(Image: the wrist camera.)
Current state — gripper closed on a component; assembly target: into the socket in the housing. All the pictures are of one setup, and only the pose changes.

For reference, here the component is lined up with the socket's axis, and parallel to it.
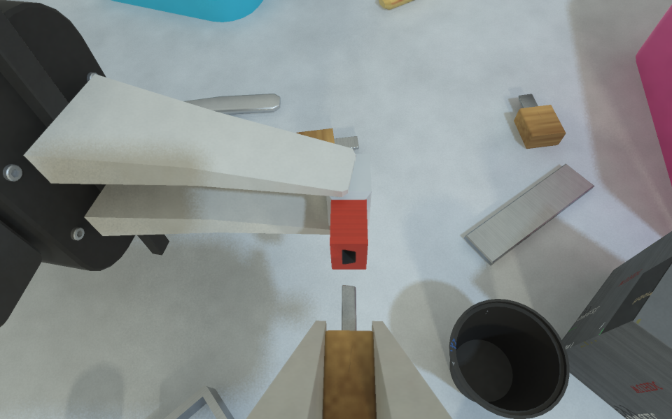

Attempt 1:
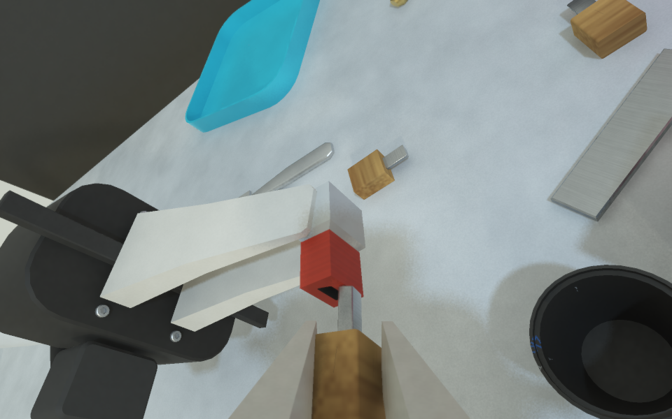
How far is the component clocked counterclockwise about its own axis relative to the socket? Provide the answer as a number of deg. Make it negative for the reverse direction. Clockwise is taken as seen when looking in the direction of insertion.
-10.7
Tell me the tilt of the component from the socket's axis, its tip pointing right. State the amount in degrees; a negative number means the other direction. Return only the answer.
3.3

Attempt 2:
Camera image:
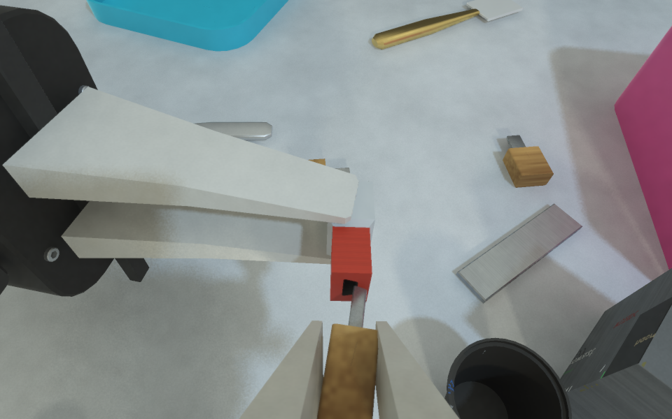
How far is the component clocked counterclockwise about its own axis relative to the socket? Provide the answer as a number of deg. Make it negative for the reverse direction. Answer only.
0.3
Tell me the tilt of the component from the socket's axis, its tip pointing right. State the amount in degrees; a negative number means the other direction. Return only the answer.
7.7

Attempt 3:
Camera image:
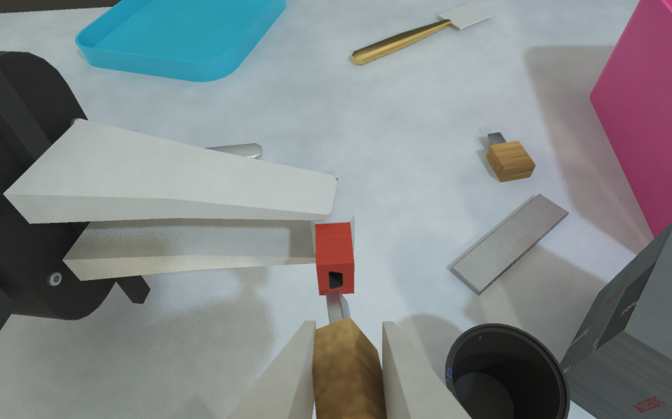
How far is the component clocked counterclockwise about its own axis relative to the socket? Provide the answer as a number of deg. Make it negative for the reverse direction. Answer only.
23.0
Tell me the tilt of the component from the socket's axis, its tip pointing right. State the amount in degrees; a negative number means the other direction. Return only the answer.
-4.7

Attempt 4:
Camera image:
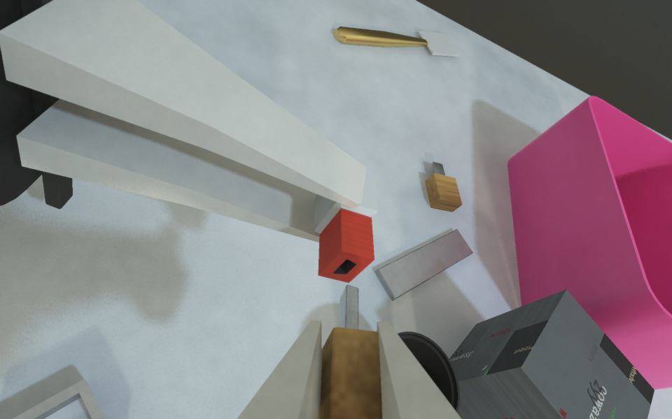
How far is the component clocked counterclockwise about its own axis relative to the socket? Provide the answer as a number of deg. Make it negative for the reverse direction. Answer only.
15.2
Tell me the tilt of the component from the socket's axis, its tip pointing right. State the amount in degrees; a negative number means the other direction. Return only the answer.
2.3

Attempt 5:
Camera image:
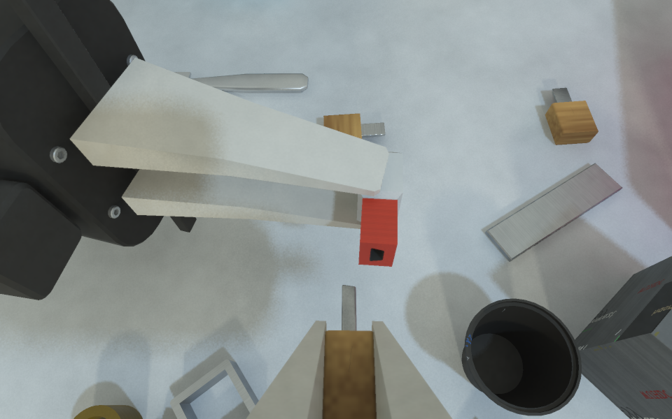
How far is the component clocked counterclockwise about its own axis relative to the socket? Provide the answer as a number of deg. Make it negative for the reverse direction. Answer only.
0.5
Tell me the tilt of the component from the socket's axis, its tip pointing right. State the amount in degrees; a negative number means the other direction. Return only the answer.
-4.0

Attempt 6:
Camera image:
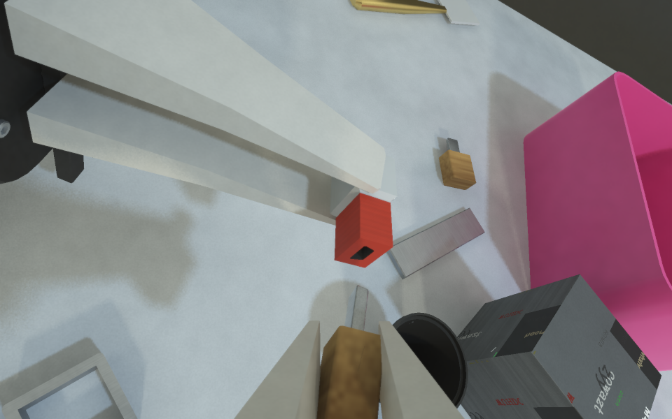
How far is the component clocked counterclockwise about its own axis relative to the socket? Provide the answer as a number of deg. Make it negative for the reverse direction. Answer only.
13.4
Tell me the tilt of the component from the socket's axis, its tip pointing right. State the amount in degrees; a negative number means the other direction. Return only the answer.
7.3
